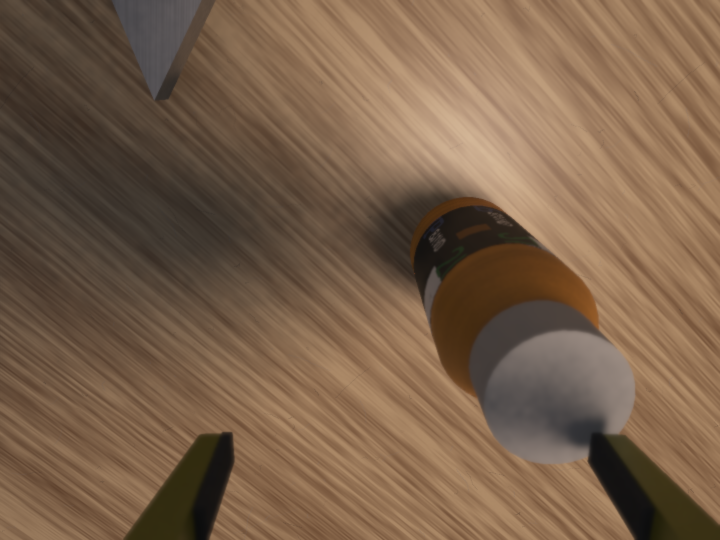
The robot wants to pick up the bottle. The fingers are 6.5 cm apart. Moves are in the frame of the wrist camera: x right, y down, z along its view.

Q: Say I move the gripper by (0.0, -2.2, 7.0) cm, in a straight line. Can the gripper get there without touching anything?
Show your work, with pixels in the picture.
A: Path of the gripper's tip: (411, 446) to (390, 303)
Height above the table: 10.5 cm to 3.2 cm
After 0.4 cm, a finger hits the bottle at (590, 420).
Answer: No
